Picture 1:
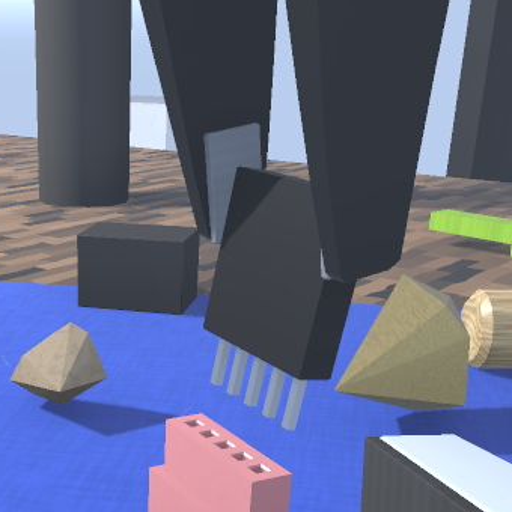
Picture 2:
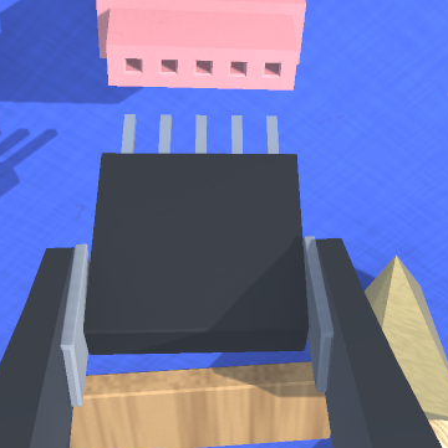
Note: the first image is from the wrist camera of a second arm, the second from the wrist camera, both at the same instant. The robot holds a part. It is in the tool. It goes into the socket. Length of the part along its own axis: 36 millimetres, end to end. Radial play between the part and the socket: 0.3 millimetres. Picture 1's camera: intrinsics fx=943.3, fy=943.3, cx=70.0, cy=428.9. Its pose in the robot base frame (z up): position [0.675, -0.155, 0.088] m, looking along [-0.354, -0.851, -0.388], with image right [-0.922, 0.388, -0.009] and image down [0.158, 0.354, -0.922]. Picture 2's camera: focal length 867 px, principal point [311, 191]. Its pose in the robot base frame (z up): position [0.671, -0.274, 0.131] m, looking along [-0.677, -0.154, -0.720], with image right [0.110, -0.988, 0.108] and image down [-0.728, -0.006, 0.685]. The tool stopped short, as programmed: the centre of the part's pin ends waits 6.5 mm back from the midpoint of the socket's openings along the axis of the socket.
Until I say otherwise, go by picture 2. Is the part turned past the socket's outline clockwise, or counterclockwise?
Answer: counterclockwise
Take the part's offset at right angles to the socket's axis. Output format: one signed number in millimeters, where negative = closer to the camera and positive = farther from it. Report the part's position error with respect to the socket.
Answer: 4.3
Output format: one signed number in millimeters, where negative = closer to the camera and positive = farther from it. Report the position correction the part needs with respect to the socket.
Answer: -4.3
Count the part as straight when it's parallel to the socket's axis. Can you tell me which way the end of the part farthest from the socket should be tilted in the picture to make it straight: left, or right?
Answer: Right
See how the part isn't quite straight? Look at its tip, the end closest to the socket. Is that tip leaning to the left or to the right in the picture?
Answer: Right
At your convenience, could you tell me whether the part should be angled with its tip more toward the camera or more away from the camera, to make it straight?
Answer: Away
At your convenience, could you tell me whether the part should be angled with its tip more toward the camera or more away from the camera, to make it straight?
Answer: Away
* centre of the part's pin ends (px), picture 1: [250, 404]
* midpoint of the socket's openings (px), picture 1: [224, 444]
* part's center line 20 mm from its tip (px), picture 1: [278, 285]
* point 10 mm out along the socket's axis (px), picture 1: [228, 388]
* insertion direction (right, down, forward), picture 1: [0.01, 0.92, 0.39]
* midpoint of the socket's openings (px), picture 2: [203, 68]
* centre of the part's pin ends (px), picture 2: [201, 118]
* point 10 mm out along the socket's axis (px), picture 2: [204, 110]
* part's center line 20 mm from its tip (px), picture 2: [199, 232]
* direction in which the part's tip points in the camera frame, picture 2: [-0.06, -0.80, 0.60]
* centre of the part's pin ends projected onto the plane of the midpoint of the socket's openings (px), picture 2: [200, 91]
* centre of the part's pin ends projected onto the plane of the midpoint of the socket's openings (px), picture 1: [247, 441]
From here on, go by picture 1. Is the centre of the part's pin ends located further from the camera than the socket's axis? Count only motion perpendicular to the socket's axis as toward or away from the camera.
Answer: yes
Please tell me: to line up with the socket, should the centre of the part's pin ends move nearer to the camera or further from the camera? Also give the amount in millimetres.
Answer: 2.2 mm nearer
